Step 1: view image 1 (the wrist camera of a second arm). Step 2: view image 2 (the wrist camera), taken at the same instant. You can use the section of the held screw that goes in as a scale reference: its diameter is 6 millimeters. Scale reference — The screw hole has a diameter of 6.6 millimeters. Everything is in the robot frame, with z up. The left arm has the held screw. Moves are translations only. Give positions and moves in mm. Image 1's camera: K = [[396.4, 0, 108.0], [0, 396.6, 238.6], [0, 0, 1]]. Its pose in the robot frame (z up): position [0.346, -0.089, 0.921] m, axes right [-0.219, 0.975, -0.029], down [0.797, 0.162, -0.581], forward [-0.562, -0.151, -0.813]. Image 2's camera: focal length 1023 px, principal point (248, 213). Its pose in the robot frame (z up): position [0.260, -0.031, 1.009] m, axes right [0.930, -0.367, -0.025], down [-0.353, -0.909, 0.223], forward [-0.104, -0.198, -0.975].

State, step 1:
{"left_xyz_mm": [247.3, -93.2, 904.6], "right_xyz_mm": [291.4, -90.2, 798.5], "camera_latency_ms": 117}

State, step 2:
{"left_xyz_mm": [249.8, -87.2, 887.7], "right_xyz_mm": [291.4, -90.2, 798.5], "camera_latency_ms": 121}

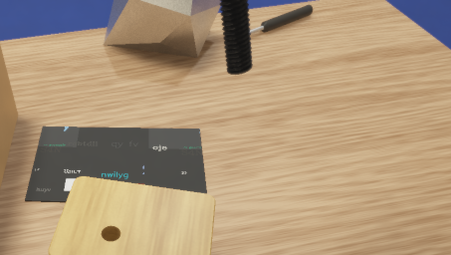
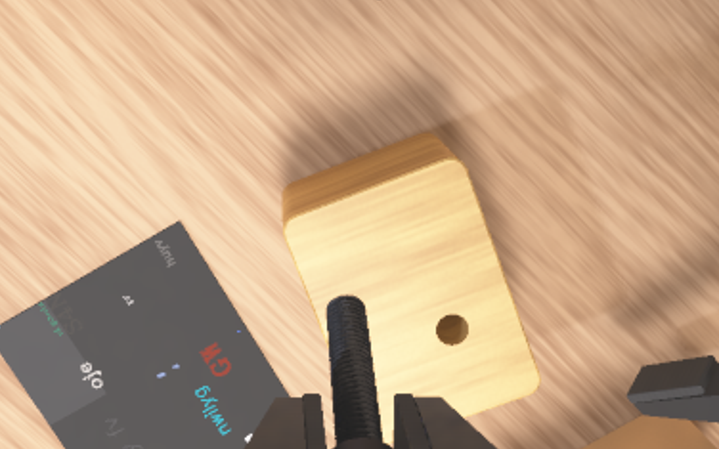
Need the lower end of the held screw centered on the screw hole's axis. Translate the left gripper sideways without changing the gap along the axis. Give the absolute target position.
[265.5, -116.6, 887.7]
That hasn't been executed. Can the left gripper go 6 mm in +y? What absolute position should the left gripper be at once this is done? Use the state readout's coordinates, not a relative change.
[249.8, -81.2, 887.7]
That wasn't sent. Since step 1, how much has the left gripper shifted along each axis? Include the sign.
[2.5, 6.0, -16.9]
